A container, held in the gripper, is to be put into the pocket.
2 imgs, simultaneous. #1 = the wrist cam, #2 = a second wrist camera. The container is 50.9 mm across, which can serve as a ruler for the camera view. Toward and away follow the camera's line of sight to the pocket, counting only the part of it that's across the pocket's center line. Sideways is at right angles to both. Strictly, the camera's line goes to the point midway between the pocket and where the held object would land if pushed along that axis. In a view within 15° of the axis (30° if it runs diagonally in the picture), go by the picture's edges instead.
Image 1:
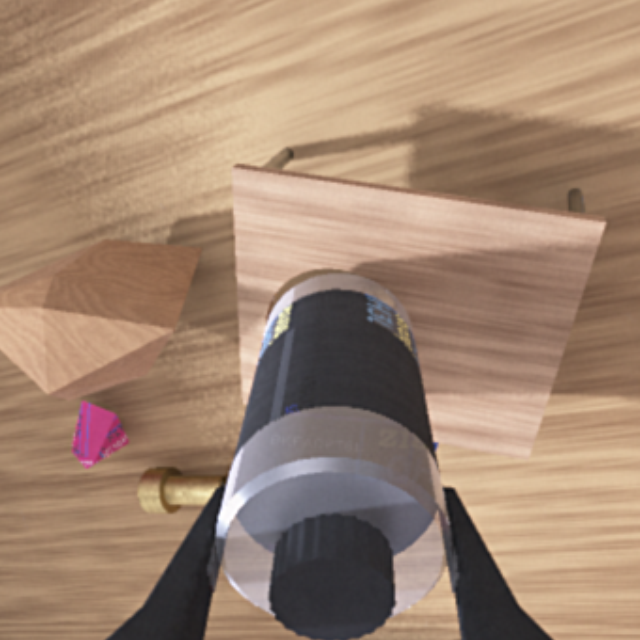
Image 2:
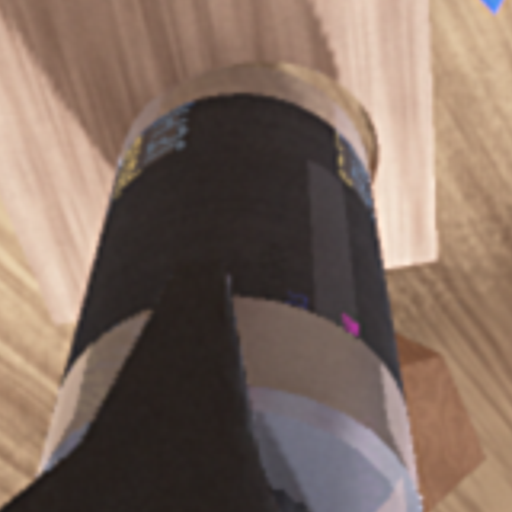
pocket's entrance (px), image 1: [336, 338]
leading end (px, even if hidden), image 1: [339, 342]
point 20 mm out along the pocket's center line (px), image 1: [321, 367]
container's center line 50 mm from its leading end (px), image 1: [337, 423]
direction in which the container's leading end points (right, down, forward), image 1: [0.00, -0.57, 0.82]
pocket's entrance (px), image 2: [256, 168]
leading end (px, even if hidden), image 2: [244, 180]
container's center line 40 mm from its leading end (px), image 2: [239, 287]
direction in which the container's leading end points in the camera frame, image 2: [0.00, -0.57, 0.82]
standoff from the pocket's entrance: 0.66 cm
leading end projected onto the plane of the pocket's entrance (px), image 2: [241, 160]
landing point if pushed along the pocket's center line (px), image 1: [344, 333]

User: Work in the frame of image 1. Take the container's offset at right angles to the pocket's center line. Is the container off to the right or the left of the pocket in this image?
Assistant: The right

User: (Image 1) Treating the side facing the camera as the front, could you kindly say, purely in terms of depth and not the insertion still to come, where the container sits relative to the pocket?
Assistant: In front of it

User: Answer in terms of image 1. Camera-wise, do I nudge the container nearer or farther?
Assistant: farther

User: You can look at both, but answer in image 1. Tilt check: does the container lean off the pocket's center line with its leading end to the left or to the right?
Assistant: left

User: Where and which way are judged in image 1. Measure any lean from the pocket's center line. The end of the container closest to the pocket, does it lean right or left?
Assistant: It leans left.

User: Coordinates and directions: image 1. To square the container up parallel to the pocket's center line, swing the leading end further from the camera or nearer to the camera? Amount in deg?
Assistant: nearer, 8.4 degrees

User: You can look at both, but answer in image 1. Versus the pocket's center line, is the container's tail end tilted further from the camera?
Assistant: no

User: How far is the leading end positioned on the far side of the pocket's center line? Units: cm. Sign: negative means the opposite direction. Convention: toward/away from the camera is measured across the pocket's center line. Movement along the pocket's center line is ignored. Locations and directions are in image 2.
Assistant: -0.26

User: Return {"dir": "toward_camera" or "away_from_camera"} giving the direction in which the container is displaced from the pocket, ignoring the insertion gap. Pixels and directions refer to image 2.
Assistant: {"dir": "toward_camera"}
